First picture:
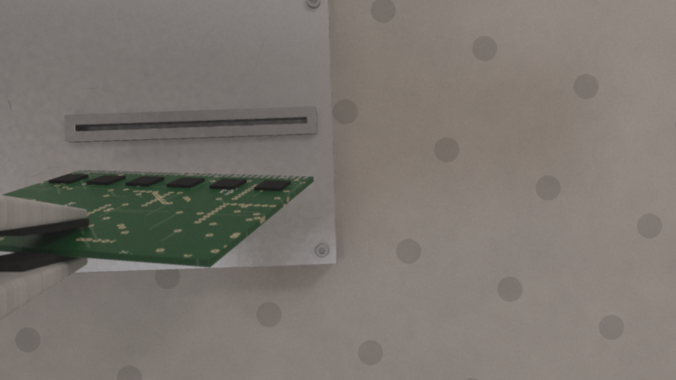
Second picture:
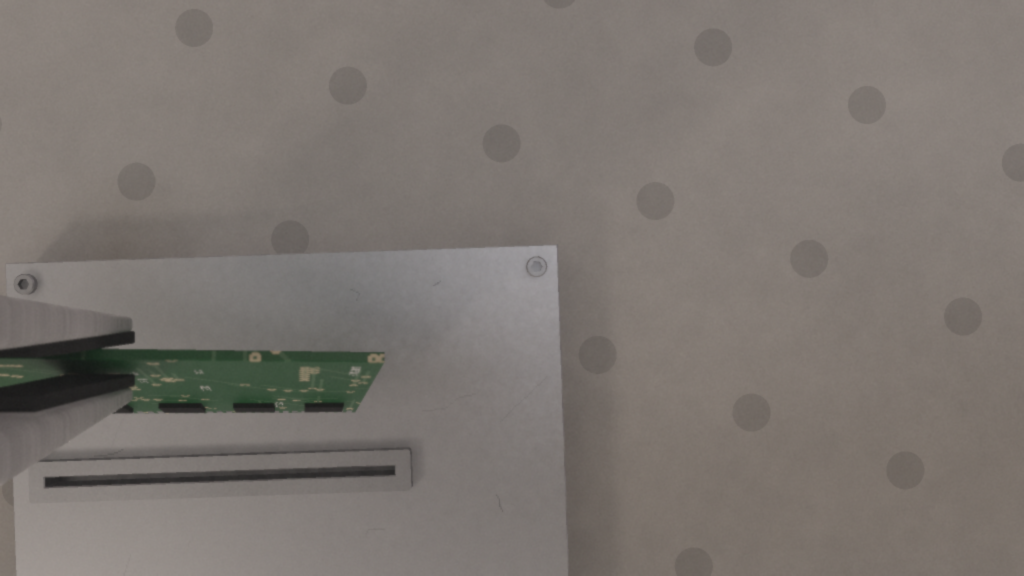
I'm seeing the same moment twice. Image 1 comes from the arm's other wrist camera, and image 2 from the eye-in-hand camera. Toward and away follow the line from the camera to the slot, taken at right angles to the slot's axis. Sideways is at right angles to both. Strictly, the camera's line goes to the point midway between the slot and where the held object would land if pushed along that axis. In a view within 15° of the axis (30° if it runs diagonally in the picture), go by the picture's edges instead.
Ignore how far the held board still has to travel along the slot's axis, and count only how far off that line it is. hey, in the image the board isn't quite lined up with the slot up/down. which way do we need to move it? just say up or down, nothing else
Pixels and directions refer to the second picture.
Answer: down
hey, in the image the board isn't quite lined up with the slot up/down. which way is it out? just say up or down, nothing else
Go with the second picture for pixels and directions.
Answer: up
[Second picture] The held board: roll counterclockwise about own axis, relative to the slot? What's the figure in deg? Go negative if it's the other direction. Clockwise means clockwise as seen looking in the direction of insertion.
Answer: -2.0
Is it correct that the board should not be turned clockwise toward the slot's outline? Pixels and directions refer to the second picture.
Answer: Yes
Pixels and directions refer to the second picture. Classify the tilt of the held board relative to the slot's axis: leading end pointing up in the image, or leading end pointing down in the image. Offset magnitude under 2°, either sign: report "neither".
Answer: Down
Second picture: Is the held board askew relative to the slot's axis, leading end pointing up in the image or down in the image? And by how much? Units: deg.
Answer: Down, 7.0°
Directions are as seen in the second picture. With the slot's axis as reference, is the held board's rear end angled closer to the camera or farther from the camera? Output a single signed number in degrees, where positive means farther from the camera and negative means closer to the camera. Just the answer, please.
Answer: -19.8
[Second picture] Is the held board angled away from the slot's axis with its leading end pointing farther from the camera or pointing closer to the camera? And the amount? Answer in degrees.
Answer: Farther, 19.8°
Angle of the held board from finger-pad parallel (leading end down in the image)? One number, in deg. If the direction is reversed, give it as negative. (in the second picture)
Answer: 14.9
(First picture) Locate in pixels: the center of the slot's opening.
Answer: (190, 124)
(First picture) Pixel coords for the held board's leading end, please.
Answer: (190, 175)
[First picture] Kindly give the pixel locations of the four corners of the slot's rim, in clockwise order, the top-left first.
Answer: (78, 124), (302, 117), (302, 123), (78, 131)
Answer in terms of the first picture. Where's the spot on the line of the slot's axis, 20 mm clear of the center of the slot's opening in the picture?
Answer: (174, 116)
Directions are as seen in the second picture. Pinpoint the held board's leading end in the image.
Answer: (156, 409)
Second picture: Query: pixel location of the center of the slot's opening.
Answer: (219, 476)
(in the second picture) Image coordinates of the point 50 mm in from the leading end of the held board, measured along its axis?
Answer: (104, 374)
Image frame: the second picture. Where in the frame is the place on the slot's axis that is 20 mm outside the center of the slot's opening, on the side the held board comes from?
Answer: (186, 497)
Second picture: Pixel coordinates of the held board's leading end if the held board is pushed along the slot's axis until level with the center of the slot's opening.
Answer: (195, 396)
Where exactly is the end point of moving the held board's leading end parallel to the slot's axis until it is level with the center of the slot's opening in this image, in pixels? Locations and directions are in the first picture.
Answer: (206, 176)
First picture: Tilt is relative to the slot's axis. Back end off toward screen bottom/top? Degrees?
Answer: Toward screen bottom, 18.4°
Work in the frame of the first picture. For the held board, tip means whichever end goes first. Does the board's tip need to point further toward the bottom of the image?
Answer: Yes
